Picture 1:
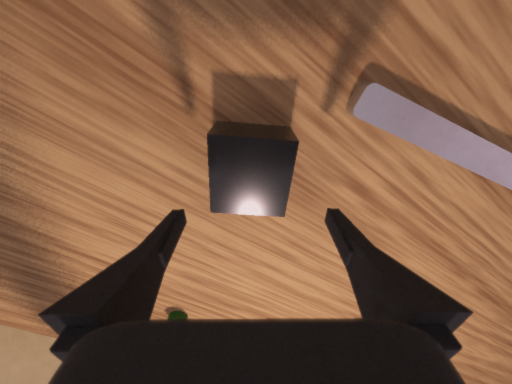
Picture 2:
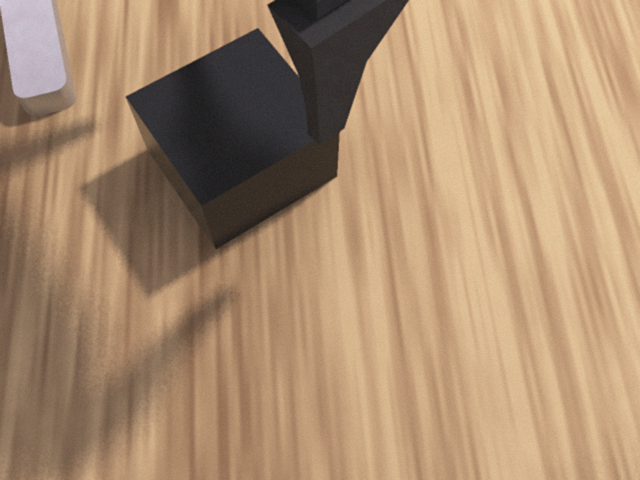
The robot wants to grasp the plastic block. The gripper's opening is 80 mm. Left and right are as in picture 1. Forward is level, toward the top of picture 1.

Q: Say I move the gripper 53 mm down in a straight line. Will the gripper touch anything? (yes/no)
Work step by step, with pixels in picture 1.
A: Path of the gripper's tip: [255, 214] to [255, 173]
Height above the table: 59 mm to 5 mm
Nothing is in the way.
Answer: no
